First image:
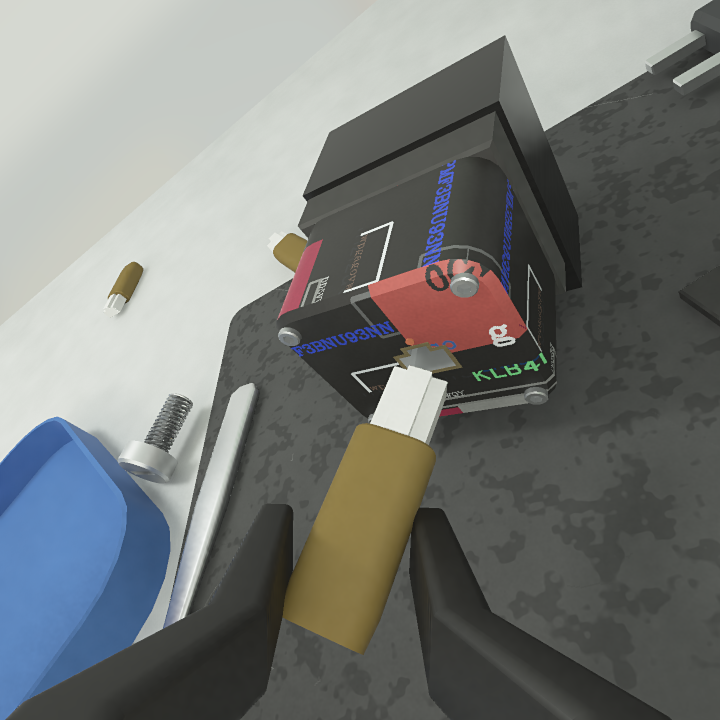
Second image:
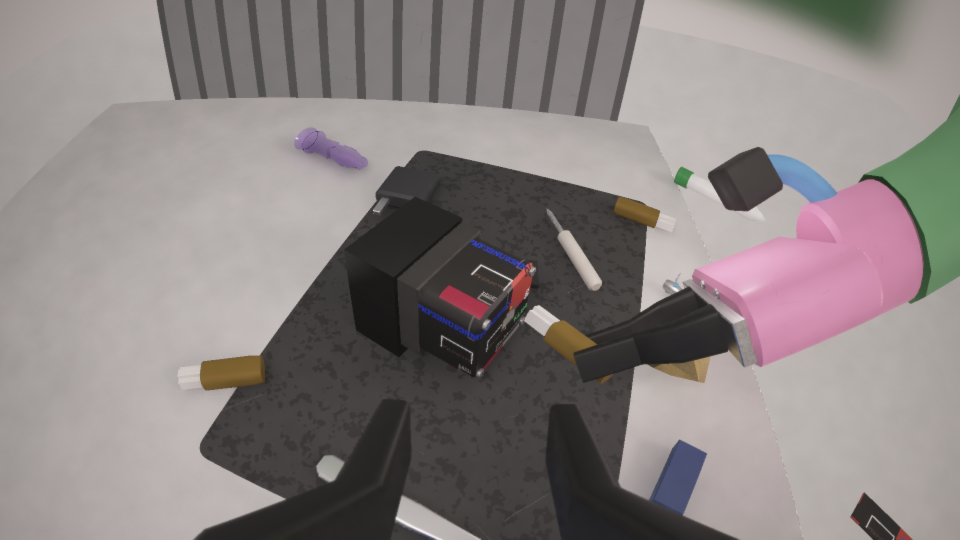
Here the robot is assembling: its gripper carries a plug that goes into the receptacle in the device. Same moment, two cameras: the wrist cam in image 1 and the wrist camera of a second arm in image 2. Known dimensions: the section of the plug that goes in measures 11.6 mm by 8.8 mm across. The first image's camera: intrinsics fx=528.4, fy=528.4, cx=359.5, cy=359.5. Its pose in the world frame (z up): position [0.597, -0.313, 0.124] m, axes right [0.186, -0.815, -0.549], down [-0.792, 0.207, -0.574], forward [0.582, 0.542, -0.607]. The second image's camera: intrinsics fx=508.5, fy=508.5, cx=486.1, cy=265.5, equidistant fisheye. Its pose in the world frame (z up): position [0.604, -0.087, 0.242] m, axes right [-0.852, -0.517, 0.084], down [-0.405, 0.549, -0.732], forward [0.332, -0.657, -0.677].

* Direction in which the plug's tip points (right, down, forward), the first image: [0.38, -0.81, 0.44]
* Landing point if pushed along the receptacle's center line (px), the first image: (427, 340)
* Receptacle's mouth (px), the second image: (508, 318)
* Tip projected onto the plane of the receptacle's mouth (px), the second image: (513, 304)
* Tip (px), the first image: (421, 380)
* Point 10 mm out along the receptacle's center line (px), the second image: (524, 326)
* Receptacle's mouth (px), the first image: (427, 362)

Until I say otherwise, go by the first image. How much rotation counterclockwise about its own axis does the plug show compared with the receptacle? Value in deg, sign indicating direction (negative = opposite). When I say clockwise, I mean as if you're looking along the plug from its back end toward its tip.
-30

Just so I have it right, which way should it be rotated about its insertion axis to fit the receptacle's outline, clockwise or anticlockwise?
Anticlockwise

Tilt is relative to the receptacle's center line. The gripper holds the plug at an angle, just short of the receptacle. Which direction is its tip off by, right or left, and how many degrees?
Right, 11 degrees

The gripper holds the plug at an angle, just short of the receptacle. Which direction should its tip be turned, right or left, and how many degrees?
Left, 11 degrees
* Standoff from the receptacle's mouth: 0.011 m

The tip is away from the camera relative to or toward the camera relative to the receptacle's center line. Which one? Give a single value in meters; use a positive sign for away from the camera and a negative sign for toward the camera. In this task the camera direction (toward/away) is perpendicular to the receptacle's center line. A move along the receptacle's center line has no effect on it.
-0.008
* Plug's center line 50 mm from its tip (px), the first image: (326, 621)

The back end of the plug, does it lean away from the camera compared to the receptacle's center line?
Yes

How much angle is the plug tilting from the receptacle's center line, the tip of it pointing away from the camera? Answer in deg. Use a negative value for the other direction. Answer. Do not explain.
-7
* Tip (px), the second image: (532, 314)
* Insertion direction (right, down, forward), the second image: [-0.84, -0.41, 0.34]
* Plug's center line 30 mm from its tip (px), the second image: (575, 347)

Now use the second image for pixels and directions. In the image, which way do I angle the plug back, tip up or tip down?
Tip down

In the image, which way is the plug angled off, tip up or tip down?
Tip up

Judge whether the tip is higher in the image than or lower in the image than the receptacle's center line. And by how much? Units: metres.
Higher, 0.008 m

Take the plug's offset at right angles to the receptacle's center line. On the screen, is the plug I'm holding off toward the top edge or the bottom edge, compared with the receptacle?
top
